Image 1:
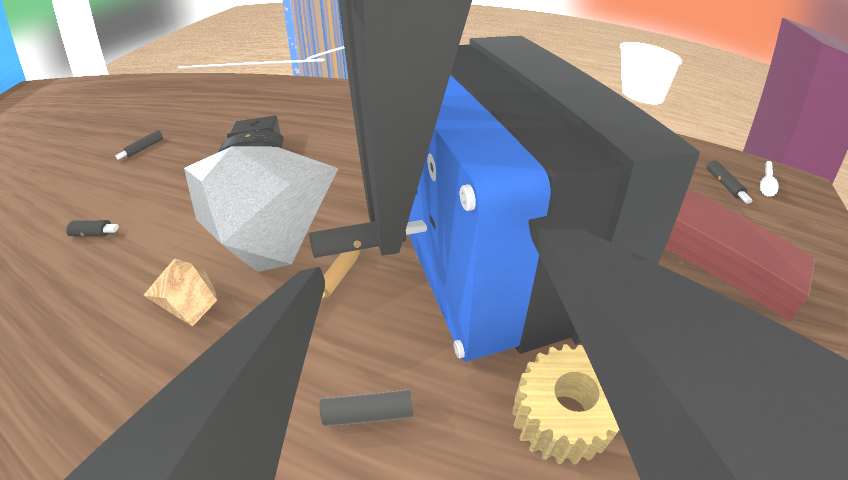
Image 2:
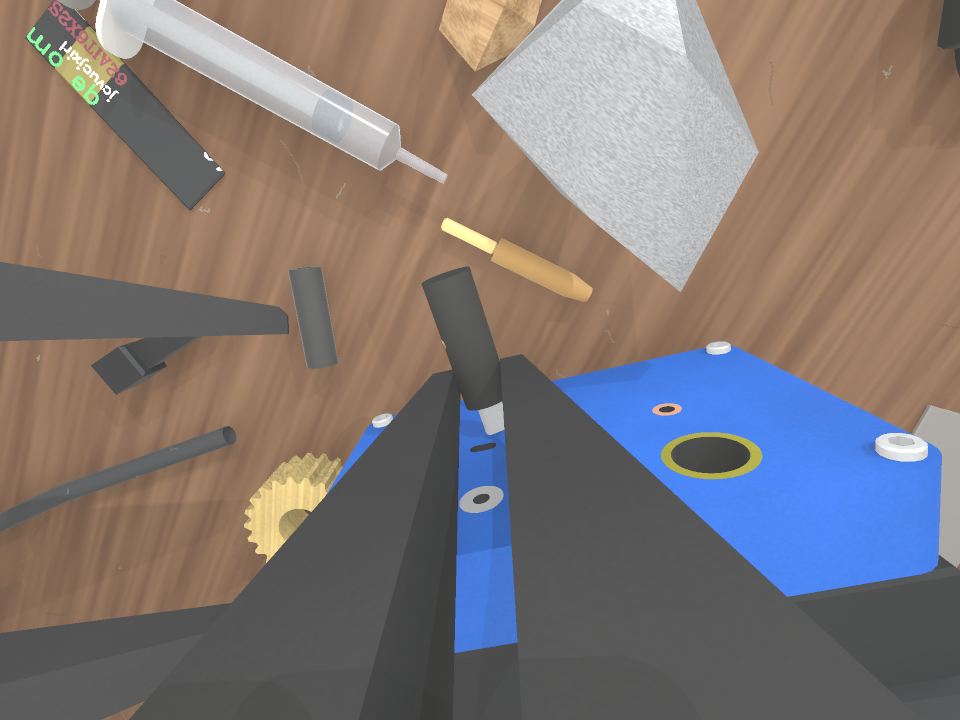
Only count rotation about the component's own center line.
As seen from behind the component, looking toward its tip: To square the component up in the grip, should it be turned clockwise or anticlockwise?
clockwise
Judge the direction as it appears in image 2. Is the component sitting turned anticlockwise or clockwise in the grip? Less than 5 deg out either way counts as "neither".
anticlockwise
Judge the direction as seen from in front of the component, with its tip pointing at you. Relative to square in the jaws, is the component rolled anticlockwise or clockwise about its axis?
clockwise
